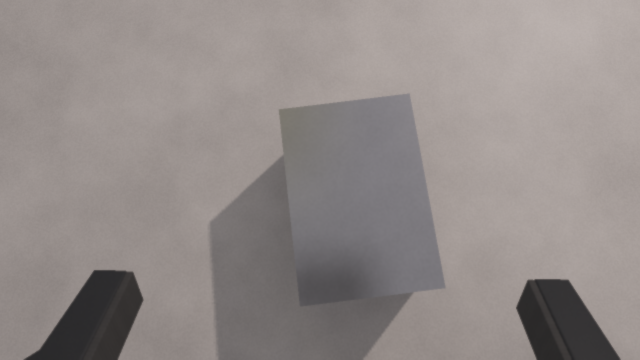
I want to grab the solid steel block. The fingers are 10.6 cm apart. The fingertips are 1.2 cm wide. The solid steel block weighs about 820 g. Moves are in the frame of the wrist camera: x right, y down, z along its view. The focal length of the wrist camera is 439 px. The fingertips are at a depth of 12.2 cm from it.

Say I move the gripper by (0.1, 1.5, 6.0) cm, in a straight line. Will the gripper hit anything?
Yes

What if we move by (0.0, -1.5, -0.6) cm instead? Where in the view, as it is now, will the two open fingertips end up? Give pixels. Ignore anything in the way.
(129, 232) and (531, 240)

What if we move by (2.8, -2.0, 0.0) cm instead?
(240, 215) and (623, 222)

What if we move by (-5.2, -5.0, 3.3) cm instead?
(30, 122) and (329, 126)

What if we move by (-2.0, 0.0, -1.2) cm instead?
(43, 296) and (464, 305)
